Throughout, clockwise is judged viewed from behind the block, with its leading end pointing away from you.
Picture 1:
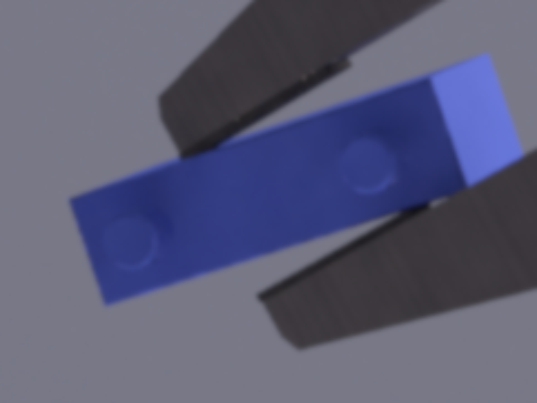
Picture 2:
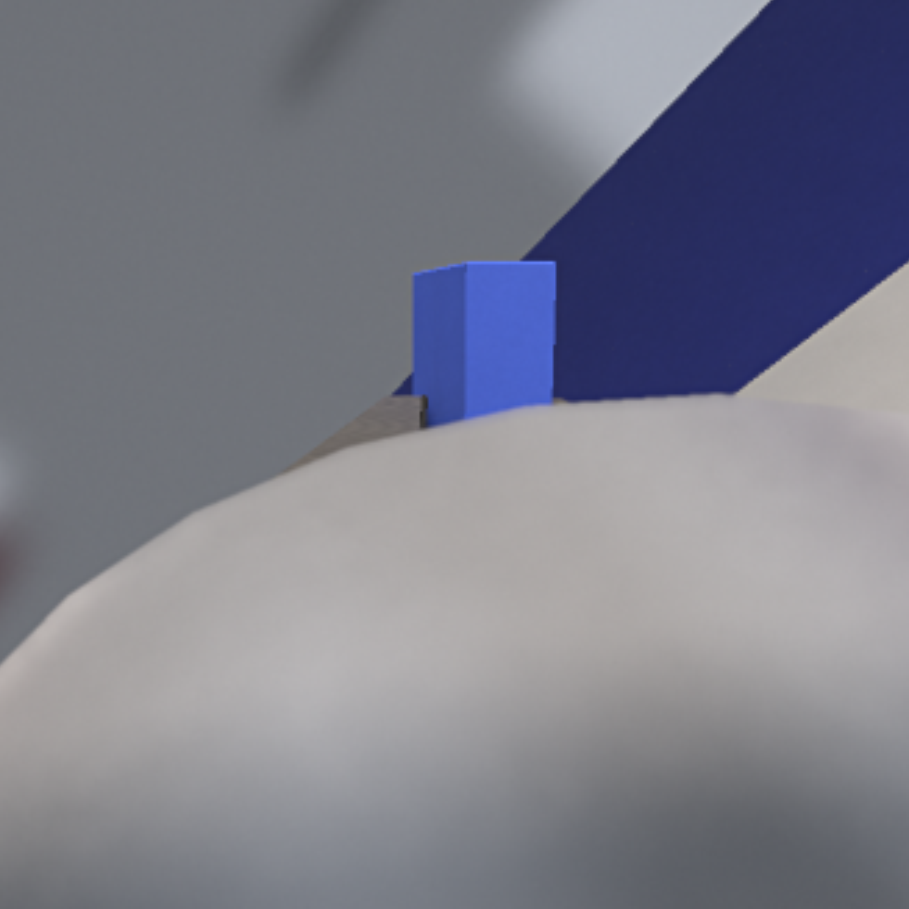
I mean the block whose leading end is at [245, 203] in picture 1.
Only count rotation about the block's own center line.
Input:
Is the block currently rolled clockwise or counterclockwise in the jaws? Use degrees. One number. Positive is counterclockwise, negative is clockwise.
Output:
11
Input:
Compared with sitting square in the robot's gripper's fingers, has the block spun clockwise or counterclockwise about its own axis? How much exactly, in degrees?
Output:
Counterclockwise, 11°
